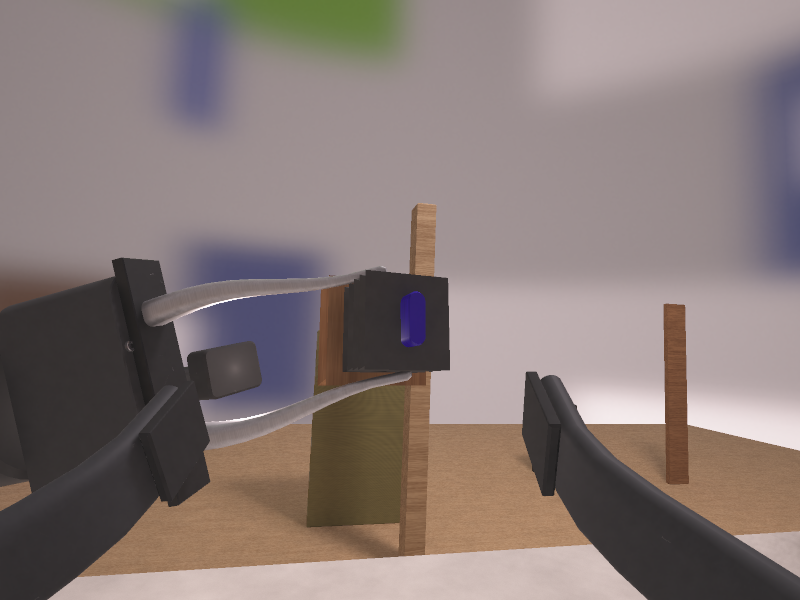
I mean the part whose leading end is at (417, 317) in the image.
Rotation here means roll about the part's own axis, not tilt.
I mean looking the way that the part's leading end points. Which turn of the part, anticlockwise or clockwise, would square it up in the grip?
Clockwise
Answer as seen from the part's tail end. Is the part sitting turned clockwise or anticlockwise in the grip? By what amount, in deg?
Anticlockwise, 16 degrees
